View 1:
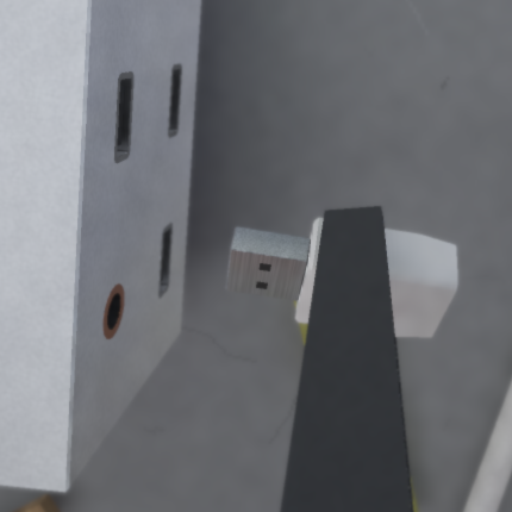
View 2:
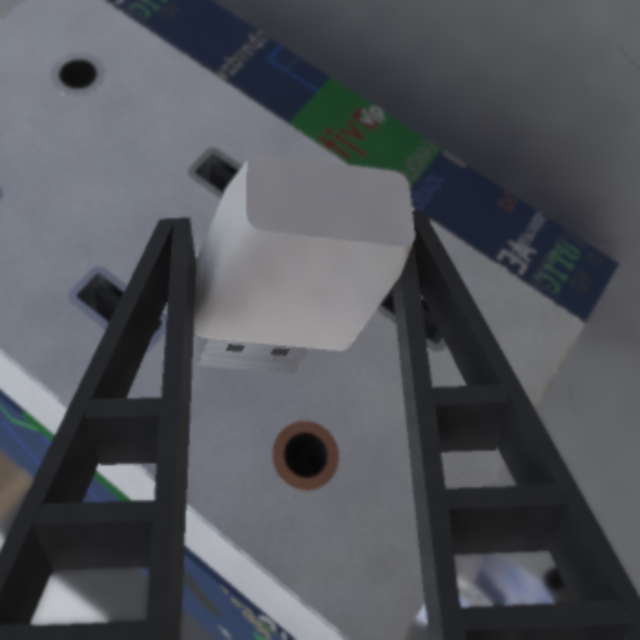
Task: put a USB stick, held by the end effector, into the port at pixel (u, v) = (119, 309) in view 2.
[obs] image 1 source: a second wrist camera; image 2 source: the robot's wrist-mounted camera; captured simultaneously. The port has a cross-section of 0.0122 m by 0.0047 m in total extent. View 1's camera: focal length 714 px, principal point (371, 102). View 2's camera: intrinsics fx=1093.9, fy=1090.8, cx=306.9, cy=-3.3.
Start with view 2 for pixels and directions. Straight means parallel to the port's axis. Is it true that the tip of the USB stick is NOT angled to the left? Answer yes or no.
no
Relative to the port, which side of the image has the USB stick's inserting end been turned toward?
Left
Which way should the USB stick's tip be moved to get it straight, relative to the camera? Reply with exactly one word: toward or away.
away
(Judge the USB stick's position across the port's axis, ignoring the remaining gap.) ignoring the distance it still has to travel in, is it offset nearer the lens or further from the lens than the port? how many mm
nearer the lens, 13 mm
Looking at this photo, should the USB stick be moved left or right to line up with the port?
It should be moved left.
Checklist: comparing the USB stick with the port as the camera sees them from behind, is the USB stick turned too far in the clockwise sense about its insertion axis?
No
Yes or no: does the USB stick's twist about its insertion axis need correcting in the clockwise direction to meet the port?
Yes
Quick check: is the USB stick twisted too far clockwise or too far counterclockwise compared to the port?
counterclockwise
